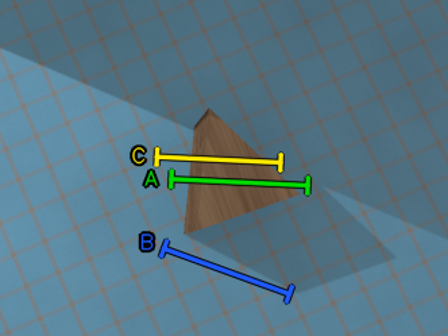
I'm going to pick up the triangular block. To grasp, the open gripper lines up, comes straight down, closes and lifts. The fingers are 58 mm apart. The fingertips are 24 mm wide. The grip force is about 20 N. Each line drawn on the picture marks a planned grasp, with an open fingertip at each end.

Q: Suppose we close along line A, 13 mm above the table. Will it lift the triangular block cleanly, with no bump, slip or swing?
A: Yes.
